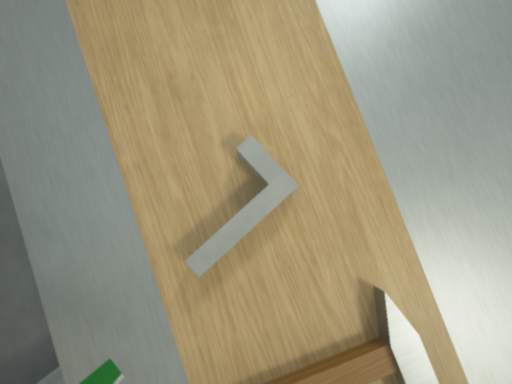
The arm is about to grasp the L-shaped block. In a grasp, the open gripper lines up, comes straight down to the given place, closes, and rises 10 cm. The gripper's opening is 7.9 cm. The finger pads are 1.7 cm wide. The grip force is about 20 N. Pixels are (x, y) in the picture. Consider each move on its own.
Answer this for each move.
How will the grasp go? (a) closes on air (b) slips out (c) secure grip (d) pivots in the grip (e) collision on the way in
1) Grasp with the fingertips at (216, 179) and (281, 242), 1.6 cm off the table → c
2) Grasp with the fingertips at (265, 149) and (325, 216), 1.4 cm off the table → e
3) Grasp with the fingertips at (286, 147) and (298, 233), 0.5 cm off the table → b
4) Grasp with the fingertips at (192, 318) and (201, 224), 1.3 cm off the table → b
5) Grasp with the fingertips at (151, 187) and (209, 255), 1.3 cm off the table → e
